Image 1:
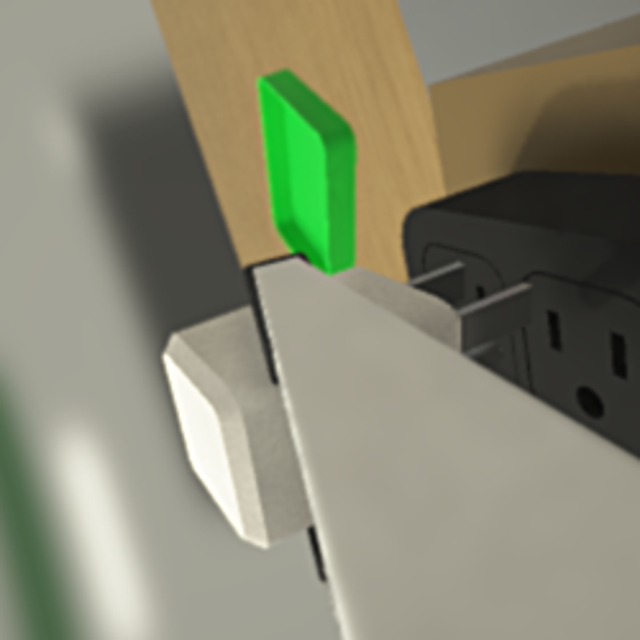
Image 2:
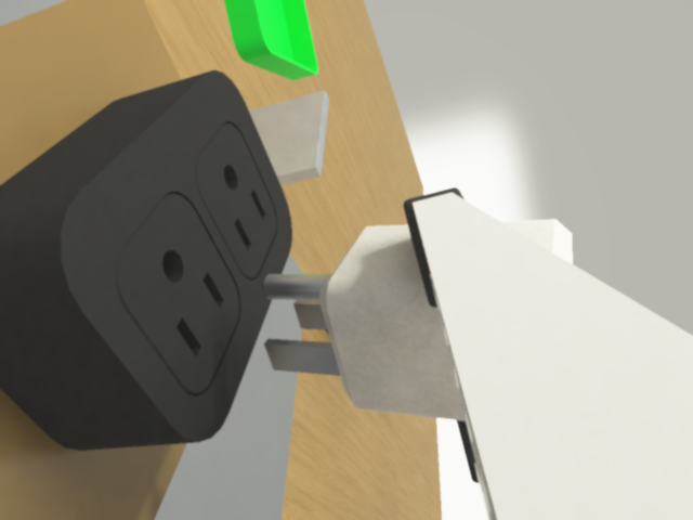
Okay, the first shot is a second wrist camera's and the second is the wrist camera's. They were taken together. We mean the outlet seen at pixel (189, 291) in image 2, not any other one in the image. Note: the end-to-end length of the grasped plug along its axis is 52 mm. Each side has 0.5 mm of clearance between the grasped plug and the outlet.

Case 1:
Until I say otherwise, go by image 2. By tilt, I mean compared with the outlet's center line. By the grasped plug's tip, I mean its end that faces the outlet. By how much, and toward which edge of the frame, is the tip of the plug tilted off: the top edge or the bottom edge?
8.7° toward the top edge
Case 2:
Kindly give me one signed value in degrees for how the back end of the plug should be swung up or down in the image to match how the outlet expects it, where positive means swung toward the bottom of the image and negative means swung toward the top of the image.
-8.7°
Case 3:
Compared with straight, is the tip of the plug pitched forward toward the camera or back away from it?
The tip is pitched back away from the camera.
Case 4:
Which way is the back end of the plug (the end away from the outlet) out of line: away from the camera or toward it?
Toward it
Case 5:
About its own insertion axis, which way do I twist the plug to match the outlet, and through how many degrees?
Counterclockwise, through 7.4 degrees.
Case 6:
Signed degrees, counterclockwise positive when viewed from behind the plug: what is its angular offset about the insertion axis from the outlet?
-7.4
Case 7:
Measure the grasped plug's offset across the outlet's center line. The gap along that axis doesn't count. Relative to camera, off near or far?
Far
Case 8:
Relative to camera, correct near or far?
Near
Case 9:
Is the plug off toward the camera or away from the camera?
away from the camera
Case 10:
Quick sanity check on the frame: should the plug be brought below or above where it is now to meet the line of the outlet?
Above
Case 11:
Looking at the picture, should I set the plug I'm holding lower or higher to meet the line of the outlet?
higher
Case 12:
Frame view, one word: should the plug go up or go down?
up
